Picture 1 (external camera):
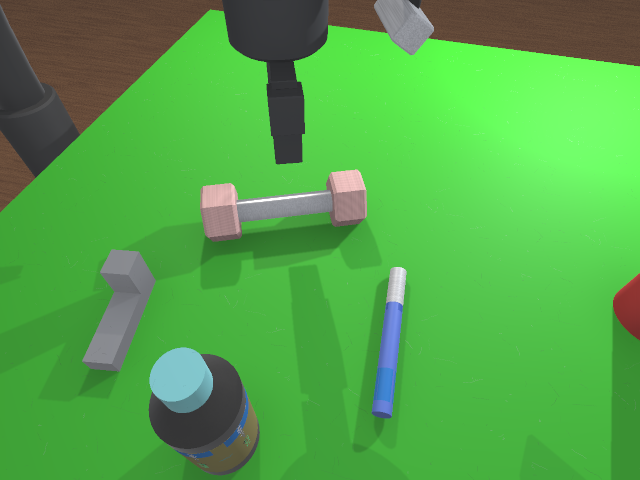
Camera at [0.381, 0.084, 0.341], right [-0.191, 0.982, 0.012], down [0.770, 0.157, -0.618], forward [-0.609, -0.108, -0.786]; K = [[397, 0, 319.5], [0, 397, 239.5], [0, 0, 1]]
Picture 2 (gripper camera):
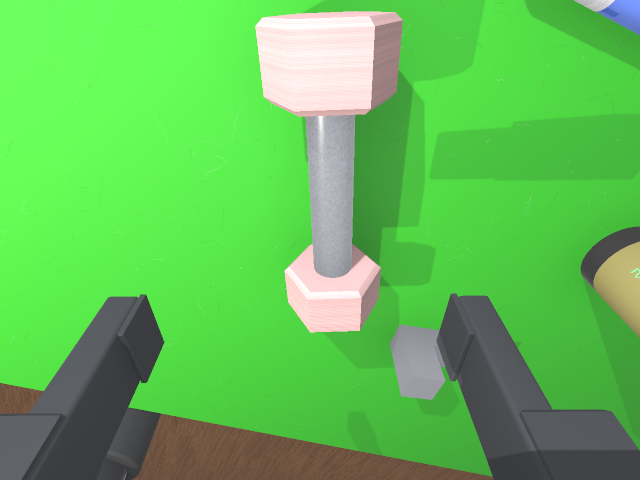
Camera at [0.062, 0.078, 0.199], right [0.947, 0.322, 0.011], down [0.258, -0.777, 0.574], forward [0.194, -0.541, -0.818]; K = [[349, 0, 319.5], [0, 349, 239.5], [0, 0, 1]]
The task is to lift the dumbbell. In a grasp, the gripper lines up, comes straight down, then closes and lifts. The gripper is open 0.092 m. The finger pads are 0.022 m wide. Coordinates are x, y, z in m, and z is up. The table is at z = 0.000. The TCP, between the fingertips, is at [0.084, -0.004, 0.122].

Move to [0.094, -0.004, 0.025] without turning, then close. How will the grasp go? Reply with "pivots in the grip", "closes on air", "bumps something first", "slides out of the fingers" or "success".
success

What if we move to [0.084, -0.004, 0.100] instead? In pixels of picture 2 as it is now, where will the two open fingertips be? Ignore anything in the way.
[178, 274] and [425, 274]

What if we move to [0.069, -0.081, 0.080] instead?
[145, 348] and [319, 347]

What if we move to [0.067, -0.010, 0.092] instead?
[137, 261] and [373, 261]

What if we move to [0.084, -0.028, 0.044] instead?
[207, 237] and [377, 236]

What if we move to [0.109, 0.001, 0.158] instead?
[206, 441] and [586, 438]

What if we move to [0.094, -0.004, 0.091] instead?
[211, 265] and [441, 264]

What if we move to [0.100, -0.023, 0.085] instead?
[221, 290] and [427, 290]

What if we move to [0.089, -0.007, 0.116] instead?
[177, 313] and [446, 312]
